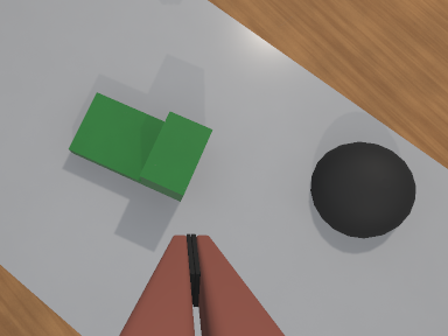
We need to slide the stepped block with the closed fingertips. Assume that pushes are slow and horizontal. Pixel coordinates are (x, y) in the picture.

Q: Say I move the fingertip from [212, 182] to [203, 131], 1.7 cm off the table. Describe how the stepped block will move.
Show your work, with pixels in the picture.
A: In the picture, it goes mostly up.
The center of mass is at [152, 150].
The push's line passes right of the center of mass.
Pushing up, right of the center of mass, turns it counterclockwise.
Answer: It slides, and turns counterclockwise by about 15° (seen from above).
